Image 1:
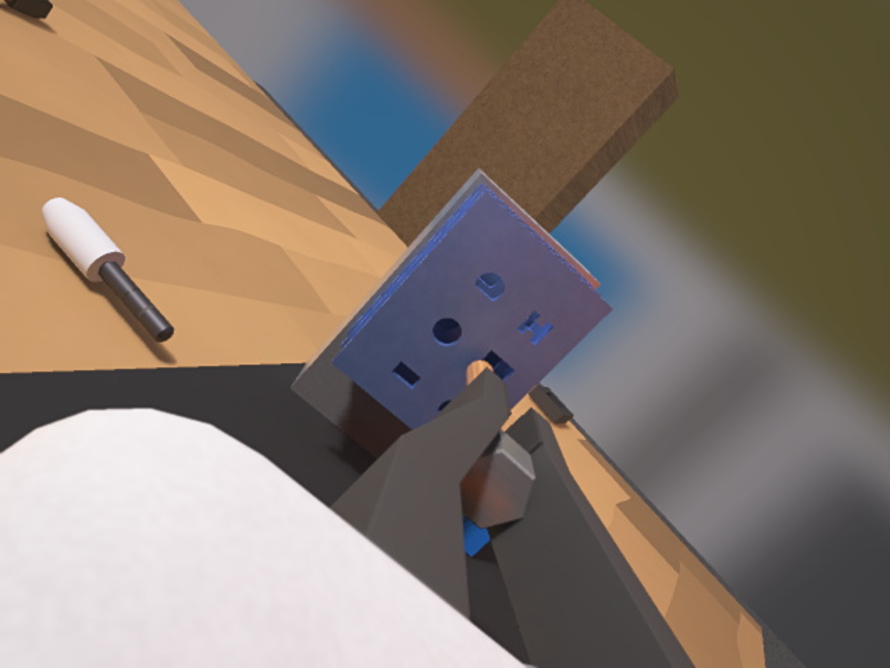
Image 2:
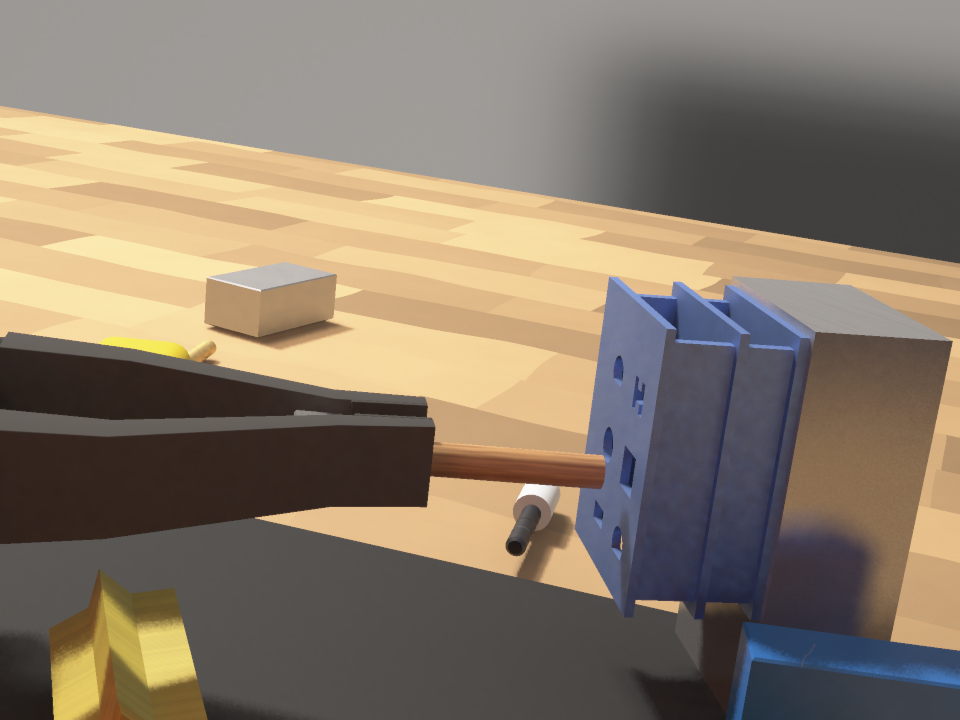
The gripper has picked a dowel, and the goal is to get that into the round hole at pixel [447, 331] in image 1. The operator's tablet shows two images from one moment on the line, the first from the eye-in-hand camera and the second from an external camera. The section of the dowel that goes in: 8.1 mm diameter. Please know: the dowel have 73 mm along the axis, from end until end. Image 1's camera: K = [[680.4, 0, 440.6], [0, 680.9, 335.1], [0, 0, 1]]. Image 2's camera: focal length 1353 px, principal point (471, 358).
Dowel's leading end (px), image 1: (479, 373)
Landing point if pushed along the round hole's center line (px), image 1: (479, 367)
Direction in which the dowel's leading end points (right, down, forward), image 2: [0.98, 0.09, 0.16]
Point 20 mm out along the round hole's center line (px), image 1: (445, 352)
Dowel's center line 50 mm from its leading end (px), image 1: (486, 442)
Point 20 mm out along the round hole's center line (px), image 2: (529, 440)
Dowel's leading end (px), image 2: (600, 472)
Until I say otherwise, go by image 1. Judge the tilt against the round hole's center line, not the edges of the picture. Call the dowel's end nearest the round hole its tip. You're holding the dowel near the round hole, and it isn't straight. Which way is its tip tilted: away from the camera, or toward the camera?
away
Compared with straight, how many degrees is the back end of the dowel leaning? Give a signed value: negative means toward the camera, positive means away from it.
-2°
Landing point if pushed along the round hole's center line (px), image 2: (622, 473)
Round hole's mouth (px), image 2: (608, 444)
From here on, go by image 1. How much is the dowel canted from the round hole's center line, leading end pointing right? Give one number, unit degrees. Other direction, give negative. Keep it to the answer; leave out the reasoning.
0
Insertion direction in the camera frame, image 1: [0.02, -0.29, 0.96]
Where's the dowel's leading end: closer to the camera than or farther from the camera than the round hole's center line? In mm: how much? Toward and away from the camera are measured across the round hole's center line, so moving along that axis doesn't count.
Farther, 11.6 mm
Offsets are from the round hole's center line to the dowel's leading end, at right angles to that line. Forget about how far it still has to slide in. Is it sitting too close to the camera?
No
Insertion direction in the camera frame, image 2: [0.98, 0.06, 0.17]
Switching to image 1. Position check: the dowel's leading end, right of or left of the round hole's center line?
Right
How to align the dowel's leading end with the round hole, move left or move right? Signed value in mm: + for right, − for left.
-9.4
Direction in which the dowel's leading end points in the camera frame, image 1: [0.02, -0.26, 0.97]
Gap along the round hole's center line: 5.3 mm
